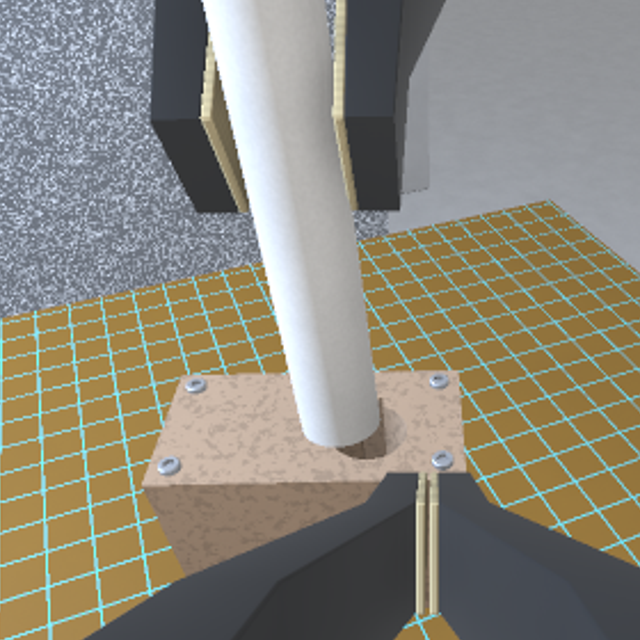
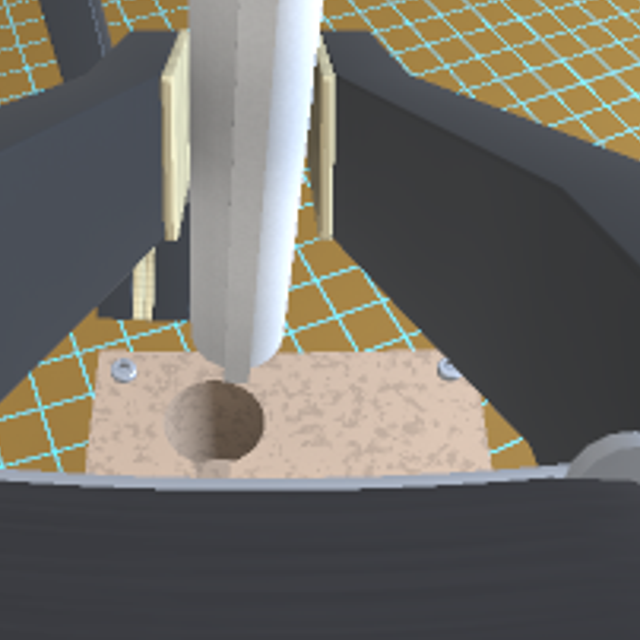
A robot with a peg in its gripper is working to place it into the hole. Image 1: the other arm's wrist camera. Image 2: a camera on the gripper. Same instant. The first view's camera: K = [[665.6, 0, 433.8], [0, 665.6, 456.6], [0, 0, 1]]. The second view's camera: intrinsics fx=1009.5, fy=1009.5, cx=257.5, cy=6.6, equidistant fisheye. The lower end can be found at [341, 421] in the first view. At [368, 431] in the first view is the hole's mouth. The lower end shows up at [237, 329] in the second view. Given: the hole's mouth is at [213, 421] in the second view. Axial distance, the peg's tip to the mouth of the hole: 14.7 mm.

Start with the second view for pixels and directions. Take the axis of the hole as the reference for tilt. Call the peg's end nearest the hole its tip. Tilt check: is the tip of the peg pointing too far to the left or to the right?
left
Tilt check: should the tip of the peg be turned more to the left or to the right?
right
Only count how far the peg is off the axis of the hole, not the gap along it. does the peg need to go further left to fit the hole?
yes
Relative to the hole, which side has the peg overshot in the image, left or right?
Right
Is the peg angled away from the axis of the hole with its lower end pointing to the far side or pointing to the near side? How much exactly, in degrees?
5 deg to the far side
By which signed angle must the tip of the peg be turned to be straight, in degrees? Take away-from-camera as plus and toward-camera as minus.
-5°
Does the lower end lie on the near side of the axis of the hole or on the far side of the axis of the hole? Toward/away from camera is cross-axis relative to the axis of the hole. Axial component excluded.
far side
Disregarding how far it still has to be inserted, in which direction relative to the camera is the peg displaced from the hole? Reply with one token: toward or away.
away
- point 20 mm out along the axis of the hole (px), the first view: [362, 369]
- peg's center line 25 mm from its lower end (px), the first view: [323, 324]
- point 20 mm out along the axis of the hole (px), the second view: [210, 365]
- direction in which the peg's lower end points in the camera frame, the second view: [-0.04, 0.76, 0.65]
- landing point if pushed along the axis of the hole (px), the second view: [238, 372]
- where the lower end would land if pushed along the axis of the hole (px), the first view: [347, 466]
